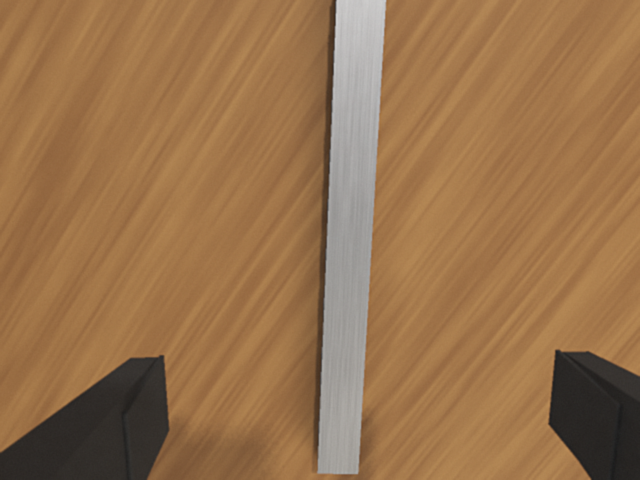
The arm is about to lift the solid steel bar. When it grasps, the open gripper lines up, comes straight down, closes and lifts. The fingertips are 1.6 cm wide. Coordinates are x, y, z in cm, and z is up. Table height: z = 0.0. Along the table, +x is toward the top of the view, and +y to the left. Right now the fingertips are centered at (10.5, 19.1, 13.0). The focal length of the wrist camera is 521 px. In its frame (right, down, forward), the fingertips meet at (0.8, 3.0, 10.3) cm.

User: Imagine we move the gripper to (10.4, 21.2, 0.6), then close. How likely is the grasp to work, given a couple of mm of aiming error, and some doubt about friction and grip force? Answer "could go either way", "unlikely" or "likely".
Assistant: could go either way

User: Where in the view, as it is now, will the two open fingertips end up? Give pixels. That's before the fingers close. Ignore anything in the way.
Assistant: (193, 253) and (371, 251)

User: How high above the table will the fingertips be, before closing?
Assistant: 0.6 cm
